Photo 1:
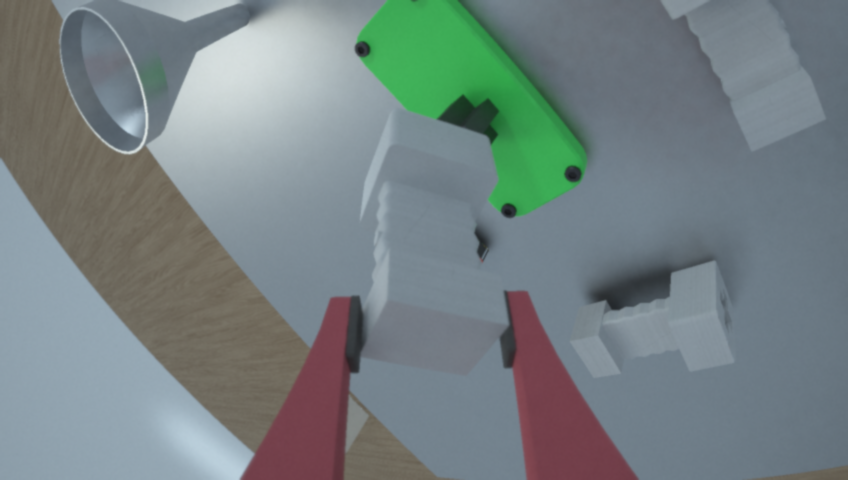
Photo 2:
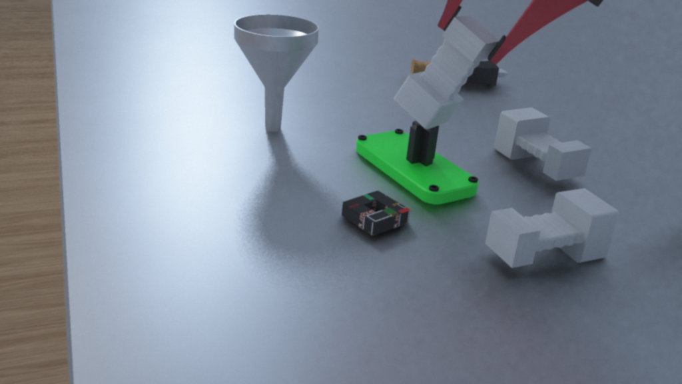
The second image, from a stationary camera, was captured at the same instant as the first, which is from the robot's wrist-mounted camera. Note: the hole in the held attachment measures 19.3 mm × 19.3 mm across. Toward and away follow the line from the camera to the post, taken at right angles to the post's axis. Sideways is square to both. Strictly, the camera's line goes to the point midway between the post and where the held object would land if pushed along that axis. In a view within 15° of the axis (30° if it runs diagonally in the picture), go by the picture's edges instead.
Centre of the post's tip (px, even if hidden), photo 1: [448, 151]
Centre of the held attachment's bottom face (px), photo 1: [425, 162]
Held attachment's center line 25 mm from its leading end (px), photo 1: [427, 217]
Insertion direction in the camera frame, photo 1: [0.41, -0.59, 0.69]
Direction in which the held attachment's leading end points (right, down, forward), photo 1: [-0.02, -0.69, 0.72]
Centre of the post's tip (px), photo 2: [425, 123]
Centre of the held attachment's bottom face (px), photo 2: [420, 110]
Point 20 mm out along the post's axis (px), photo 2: [429, 94]
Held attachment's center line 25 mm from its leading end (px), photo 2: [441, 80]
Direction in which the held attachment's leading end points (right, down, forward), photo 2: [-0.47, 0.69, 0.55]
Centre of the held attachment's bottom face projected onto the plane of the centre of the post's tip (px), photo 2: [419, 122]
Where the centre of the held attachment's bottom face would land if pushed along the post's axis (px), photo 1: [436, 149]
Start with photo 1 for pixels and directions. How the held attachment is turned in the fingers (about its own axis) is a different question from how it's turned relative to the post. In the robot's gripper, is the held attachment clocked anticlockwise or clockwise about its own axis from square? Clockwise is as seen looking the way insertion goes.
Clockwise
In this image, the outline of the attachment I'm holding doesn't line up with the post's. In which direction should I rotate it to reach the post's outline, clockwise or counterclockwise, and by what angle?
Clockwise, 22°.
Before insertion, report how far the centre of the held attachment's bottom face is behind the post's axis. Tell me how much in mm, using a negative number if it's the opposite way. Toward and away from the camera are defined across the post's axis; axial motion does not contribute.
2.6
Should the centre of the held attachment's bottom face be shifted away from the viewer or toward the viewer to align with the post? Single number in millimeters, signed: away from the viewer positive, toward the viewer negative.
-2.6
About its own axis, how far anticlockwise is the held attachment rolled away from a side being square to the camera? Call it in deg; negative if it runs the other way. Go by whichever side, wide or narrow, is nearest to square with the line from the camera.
-22
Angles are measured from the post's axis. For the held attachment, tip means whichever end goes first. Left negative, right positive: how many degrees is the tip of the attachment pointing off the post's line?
-23°
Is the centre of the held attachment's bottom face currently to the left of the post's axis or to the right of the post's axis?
Left
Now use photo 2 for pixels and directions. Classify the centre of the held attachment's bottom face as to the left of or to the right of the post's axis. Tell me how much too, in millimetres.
4.1 mm left
